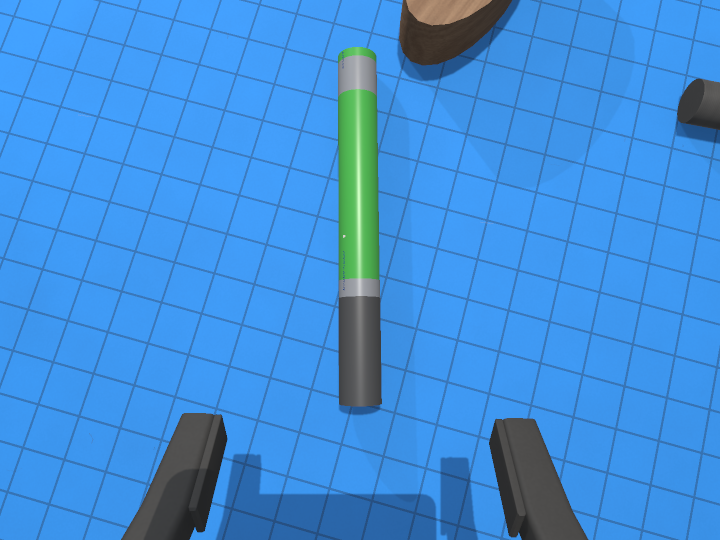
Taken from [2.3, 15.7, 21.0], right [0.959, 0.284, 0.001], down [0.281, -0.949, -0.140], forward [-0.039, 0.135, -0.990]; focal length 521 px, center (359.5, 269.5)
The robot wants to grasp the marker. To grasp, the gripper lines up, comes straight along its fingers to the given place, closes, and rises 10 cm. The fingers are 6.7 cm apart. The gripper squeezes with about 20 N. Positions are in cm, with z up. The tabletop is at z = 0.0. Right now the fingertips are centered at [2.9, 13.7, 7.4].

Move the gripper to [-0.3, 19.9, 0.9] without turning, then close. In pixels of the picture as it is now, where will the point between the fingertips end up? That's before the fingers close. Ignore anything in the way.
[327, 220]

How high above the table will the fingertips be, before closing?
0.9 cm

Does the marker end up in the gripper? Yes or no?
Yes

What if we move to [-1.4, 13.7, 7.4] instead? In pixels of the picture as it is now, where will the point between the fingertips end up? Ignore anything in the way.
[198, 379]

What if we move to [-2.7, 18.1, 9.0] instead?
[186, 186]

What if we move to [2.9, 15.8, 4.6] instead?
[378, 344]

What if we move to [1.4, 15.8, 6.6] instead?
[328, 332]

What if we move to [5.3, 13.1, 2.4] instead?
[420, 442]

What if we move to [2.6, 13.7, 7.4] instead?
[347, 424]
